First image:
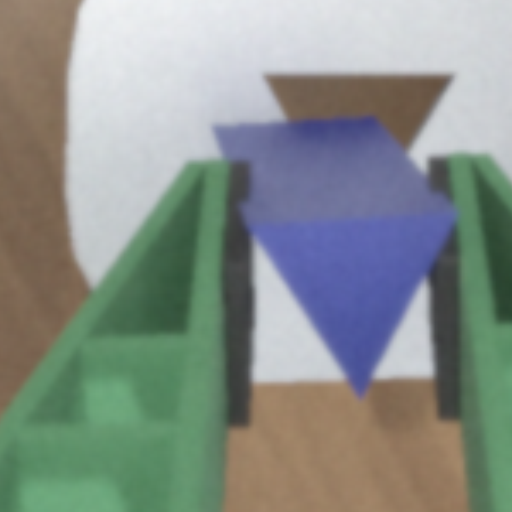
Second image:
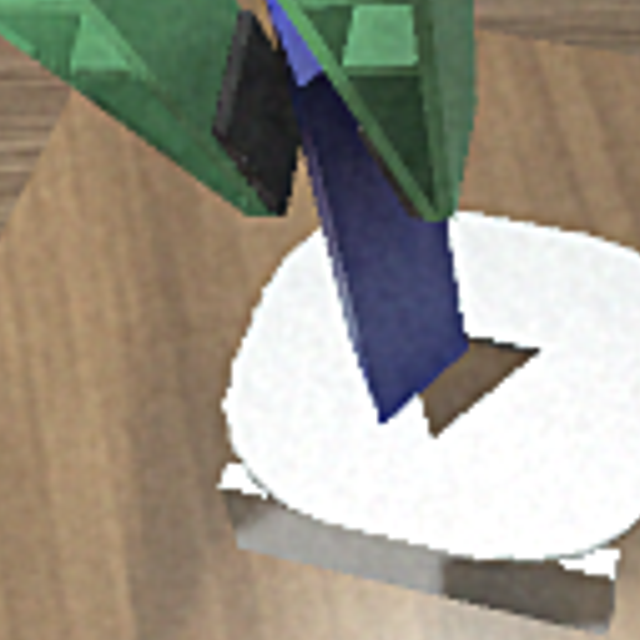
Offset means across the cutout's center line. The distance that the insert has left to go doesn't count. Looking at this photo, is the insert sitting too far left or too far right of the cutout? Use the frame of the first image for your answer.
It's sitting too far left.
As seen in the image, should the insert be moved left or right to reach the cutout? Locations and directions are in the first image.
Right
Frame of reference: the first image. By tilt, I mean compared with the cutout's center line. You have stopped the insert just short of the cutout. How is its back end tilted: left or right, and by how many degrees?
Left, 5°
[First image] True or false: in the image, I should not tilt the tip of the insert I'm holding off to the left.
False
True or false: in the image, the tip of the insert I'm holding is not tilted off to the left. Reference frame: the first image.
True
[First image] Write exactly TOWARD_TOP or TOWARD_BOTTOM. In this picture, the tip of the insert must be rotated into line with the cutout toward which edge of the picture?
TOWARD_TOP
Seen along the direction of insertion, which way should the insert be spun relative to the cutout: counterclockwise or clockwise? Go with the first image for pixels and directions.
It should be spun clockwise.
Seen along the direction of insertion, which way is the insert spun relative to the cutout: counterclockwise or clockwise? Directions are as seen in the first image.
It's spun counterclockwise.
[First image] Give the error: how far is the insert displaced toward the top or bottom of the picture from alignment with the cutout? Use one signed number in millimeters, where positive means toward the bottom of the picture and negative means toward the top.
+2.6 mm
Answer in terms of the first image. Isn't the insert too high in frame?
No
